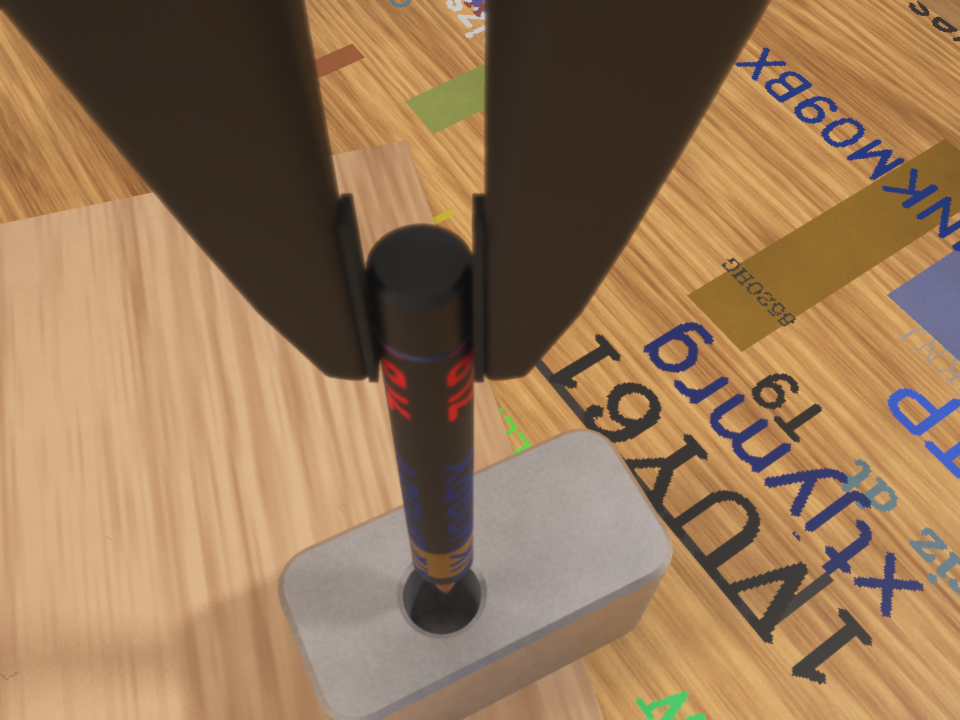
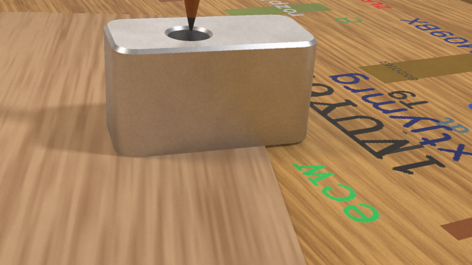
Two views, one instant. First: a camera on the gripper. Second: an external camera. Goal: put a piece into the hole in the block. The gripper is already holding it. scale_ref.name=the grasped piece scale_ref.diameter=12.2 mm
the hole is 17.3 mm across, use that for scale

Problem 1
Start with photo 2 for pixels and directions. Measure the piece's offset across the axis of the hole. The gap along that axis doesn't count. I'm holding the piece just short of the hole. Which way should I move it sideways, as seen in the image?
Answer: Left.
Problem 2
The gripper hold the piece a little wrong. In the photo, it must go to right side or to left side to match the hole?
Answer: Left side
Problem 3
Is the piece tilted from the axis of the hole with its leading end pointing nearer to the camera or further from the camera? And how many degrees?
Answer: 0°
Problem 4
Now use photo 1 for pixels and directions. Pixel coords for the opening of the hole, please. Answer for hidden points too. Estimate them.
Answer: x=442, y=593
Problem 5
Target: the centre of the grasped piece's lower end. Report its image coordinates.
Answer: x=445, y=591
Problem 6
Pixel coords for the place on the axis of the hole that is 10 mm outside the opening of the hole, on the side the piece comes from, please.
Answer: x=440, y=578
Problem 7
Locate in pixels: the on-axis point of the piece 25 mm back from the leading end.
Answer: x=442, y=551
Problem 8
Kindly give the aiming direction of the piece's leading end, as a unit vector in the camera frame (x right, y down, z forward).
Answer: [-0.01, 0.53, 0.85]
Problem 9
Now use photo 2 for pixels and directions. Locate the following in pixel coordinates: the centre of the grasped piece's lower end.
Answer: x=190, y=30
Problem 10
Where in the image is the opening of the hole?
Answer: x=188, y=33
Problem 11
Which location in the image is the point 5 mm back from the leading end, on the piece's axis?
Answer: x=191, y=18
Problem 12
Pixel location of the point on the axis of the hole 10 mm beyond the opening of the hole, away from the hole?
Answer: x=189, y=9
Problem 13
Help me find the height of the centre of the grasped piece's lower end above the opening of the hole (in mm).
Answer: 1 mm
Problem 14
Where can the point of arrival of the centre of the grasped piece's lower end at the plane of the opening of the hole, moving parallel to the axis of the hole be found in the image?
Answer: x=190, y=33
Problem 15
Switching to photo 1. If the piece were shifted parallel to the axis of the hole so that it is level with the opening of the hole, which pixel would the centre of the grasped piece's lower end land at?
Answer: x=445, y=593
